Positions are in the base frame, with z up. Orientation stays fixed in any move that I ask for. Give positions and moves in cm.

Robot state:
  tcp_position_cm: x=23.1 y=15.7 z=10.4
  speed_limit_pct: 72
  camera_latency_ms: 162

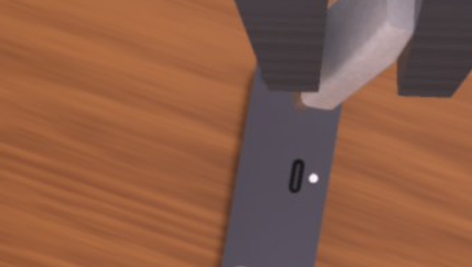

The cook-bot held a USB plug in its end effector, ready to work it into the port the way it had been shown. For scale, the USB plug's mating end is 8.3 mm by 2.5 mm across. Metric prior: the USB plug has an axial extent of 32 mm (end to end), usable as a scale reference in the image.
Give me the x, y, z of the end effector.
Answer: x=23.1 y=15.7 z=10.4
